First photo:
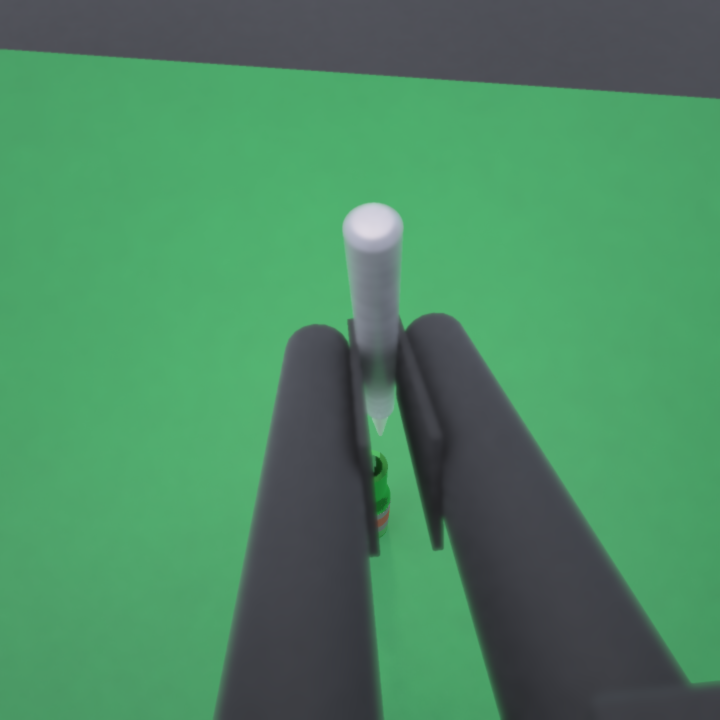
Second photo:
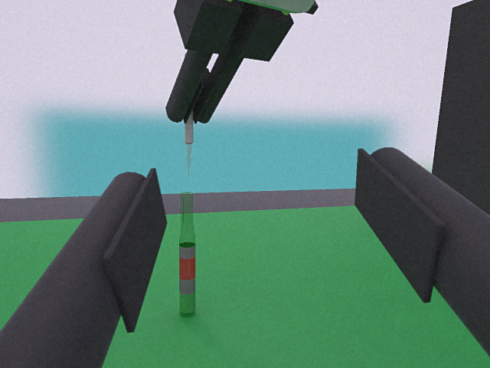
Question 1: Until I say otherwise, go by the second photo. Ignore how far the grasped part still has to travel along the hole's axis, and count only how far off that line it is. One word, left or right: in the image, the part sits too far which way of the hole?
right
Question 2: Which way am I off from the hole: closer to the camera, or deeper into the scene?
Deeper into the scene.
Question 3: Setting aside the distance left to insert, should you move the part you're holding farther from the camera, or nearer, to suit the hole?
Nearer
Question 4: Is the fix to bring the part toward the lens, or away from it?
Toward the lens, 5.6 mm.
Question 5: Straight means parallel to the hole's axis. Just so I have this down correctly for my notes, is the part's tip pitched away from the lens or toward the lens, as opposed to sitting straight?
Away
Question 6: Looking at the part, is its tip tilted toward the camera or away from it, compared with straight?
away
